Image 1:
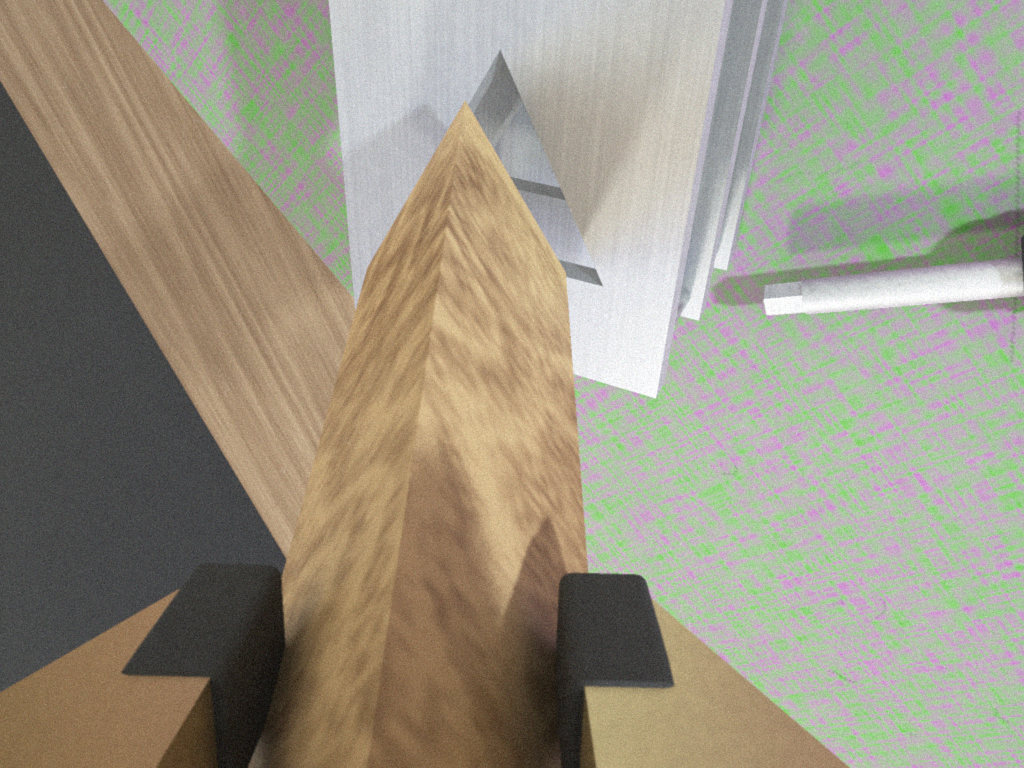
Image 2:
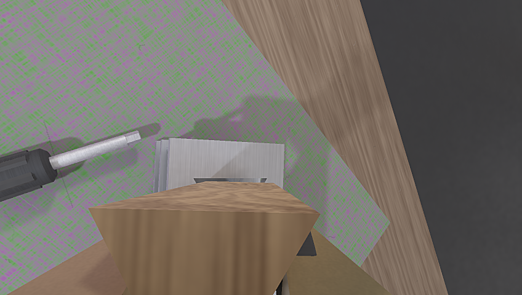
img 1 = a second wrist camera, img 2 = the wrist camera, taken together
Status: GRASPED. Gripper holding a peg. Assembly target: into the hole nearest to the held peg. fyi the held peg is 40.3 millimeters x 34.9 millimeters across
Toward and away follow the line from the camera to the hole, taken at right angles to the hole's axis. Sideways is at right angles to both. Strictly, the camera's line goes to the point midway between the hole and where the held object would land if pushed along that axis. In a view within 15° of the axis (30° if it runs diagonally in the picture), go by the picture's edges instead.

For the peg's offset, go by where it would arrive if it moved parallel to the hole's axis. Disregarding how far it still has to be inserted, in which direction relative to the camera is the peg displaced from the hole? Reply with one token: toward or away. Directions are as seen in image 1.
away
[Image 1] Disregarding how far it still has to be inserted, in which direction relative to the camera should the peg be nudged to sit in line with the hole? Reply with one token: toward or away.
toward
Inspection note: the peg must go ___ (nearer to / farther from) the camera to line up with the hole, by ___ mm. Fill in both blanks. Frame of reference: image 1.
Nearer to, 2 mm
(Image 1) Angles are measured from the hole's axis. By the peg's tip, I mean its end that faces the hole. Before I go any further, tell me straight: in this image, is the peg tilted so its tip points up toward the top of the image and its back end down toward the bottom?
Yes
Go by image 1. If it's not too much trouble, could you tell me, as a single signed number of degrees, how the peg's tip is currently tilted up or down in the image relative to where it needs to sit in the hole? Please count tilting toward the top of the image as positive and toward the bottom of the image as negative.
+19°
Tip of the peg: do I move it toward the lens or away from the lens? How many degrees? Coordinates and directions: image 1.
Toward the lens, 16°
